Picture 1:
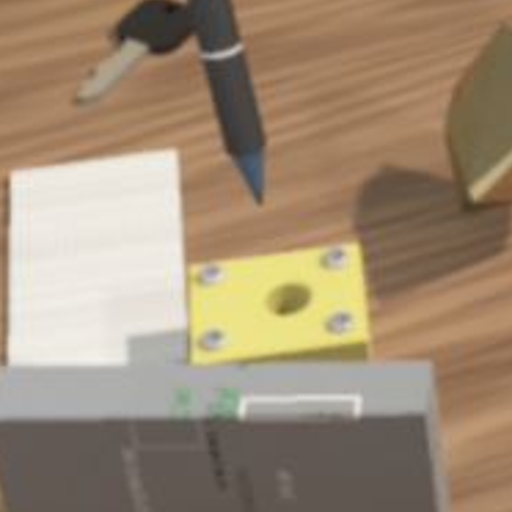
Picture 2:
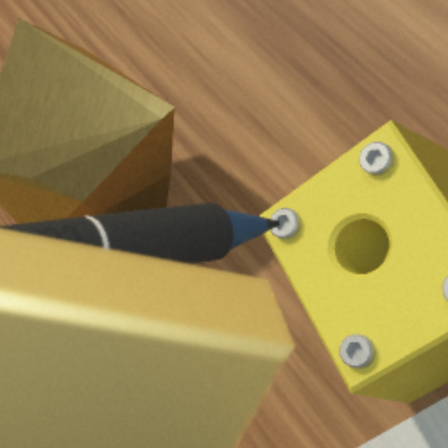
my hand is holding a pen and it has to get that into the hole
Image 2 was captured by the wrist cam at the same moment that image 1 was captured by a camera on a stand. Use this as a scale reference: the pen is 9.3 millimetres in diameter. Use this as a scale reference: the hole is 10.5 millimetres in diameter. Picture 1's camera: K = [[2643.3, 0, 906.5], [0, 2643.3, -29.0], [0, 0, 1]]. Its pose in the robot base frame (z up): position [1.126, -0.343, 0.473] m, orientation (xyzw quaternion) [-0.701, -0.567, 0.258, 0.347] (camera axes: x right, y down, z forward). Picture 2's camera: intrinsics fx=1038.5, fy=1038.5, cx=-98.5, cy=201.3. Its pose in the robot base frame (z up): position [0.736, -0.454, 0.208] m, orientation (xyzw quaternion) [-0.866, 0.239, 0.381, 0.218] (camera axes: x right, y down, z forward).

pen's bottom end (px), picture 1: [261, 205]
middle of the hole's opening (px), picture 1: [286, 296]
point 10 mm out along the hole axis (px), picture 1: [281, 266]
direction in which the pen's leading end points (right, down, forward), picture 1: [0.14, 0.92, 0.36]
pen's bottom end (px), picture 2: [277, 223]
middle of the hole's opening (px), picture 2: [359, 245]
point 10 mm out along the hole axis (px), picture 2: [331, 236]
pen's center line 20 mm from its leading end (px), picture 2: [184, 235]
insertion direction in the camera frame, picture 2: [0.76, 0.20, 0.61]
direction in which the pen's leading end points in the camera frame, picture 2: [0.89, -0.08, 0.45]
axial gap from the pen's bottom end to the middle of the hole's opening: 31 mm
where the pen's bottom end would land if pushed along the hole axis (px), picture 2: [368, 253]
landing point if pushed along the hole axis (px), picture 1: [276, 300]
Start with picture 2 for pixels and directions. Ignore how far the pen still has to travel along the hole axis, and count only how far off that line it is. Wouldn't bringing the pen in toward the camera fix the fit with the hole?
No
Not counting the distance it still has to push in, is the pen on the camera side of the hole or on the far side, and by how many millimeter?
On the camera side, 2 mm.
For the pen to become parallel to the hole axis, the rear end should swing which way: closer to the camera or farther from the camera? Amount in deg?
8° closer
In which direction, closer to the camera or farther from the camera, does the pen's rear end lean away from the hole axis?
farther
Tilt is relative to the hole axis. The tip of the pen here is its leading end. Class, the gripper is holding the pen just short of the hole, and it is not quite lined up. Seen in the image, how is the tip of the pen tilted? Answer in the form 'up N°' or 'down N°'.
up 19°
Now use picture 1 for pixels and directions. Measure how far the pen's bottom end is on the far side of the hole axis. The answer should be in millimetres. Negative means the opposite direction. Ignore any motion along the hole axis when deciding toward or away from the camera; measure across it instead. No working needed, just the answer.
-1
